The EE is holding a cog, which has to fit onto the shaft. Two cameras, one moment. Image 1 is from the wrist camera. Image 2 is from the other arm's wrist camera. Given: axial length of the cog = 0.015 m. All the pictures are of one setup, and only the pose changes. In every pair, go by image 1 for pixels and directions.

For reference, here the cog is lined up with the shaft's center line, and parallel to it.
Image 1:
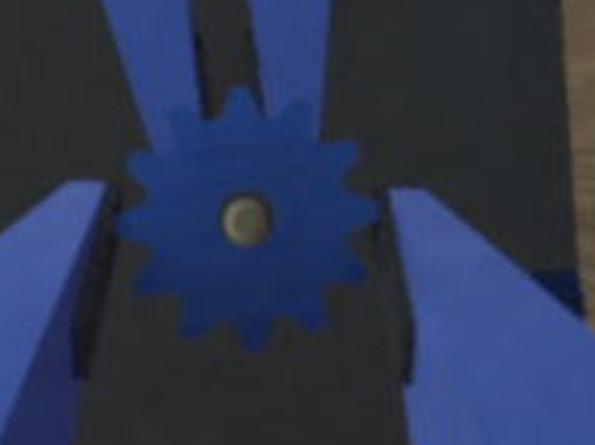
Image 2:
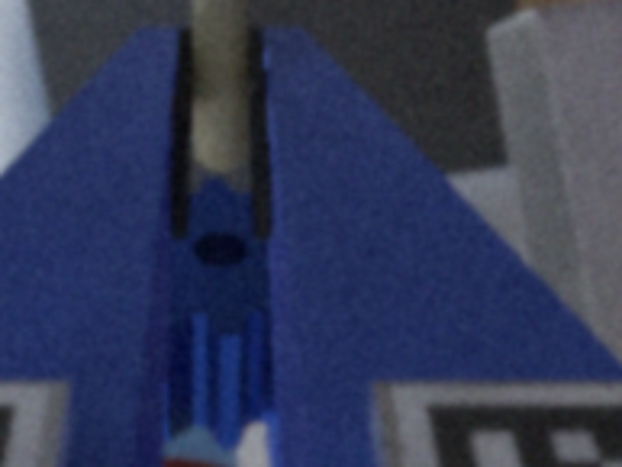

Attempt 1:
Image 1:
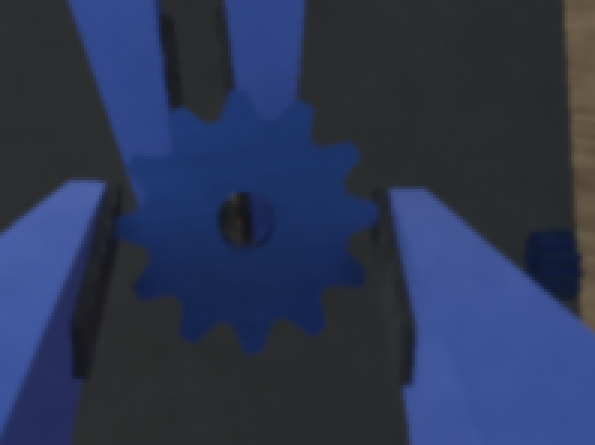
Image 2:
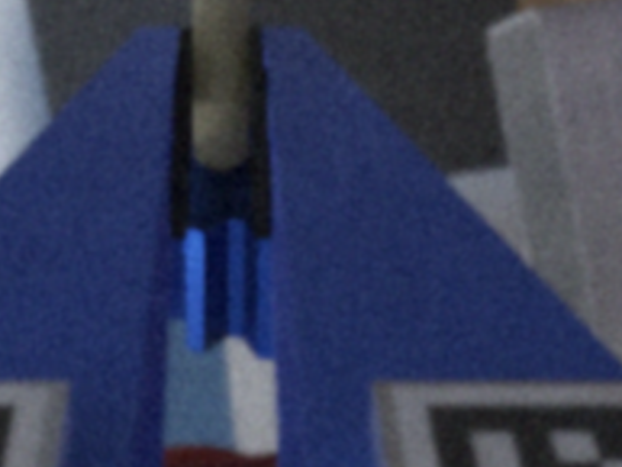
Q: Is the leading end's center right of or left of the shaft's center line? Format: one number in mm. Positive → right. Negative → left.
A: 4

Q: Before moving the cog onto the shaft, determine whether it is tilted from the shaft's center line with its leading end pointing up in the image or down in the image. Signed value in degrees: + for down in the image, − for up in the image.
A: 0
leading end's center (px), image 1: [246, 217]
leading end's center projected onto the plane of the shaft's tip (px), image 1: [246, 217]

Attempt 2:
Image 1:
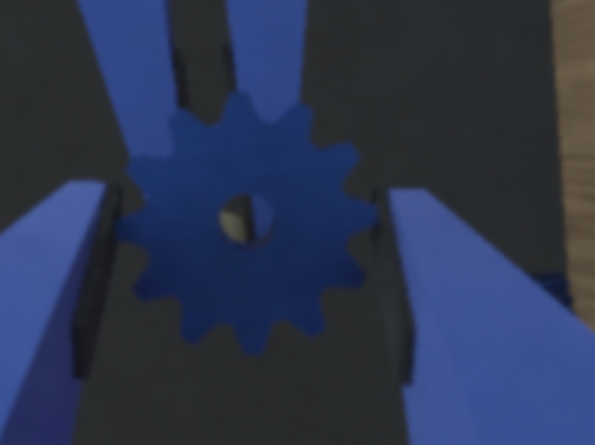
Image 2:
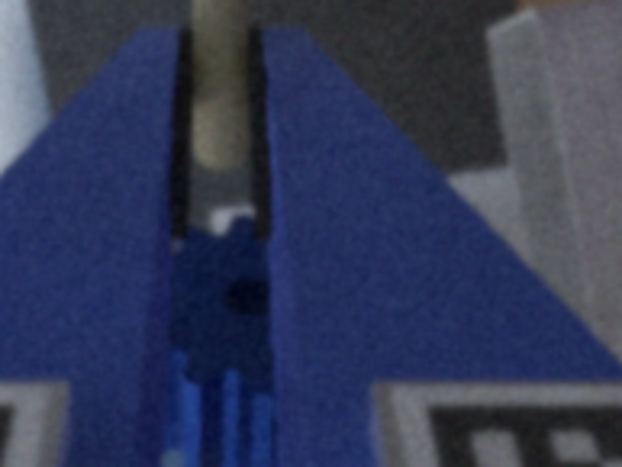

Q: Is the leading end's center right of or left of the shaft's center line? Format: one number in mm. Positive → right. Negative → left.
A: 3

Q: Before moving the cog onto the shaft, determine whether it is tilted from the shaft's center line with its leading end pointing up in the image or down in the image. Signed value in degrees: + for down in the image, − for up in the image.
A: -4
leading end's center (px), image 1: [246, 215]
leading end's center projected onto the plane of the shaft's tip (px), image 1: [246, 217]

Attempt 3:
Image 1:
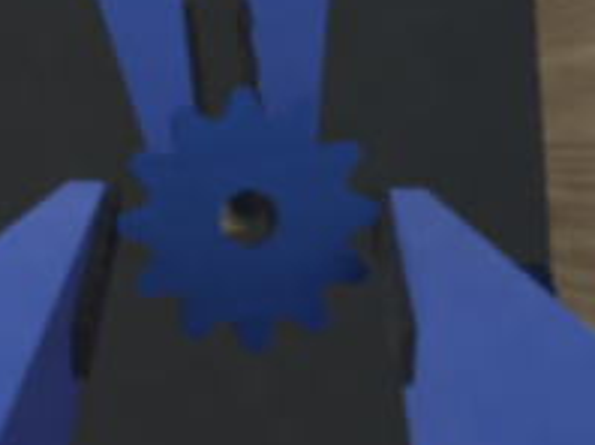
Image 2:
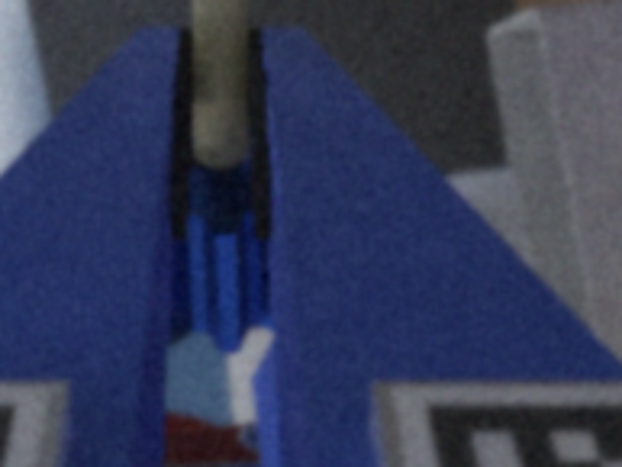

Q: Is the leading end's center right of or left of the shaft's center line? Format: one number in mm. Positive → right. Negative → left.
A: 0

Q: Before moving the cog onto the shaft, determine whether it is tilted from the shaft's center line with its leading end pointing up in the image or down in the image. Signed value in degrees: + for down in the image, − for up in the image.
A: 0
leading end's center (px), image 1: [240, 220]
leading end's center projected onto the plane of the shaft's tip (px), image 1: [240, 220]

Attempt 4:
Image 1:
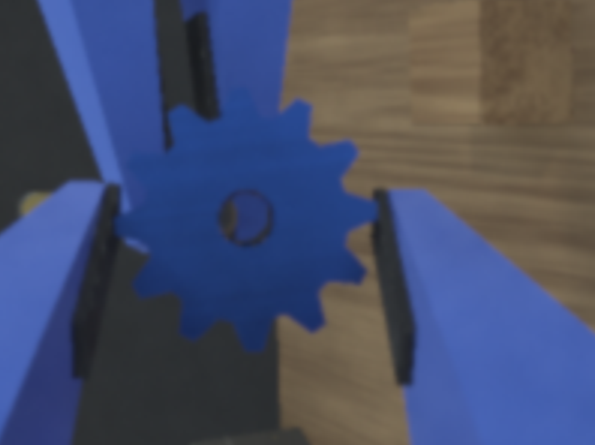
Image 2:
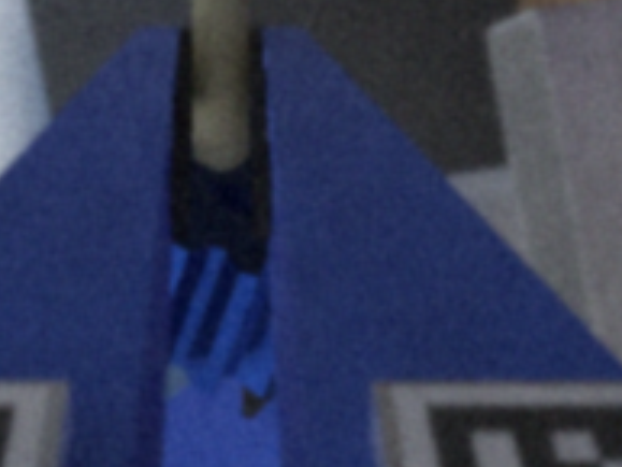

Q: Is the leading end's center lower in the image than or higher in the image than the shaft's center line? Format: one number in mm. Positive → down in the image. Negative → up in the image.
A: 0

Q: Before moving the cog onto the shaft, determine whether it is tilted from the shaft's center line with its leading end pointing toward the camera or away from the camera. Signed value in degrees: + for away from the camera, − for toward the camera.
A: 18
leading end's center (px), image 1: [246, 220]
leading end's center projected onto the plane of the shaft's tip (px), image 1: [233, 219]

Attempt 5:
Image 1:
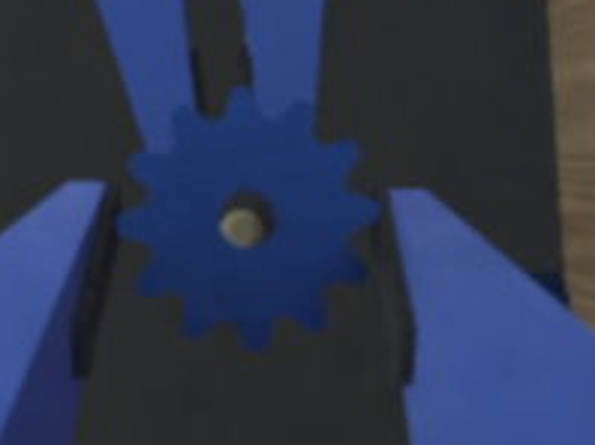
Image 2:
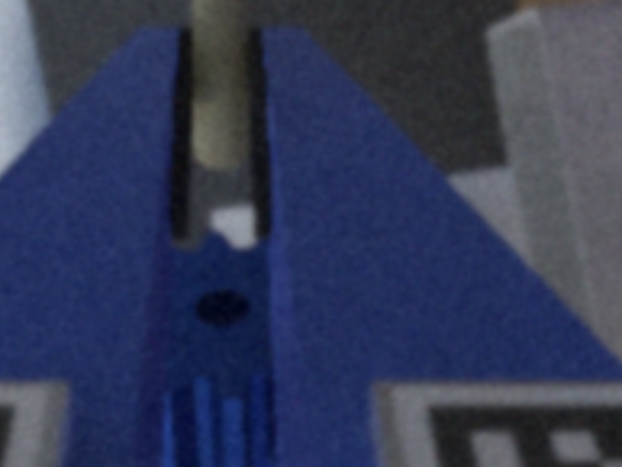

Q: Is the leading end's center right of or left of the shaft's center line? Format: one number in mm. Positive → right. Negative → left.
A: 0

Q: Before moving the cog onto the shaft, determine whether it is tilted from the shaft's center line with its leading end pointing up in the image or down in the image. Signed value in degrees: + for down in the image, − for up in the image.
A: 0
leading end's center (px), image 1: [242, 220]
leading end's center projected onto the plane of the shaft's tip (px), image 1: [241, 222]
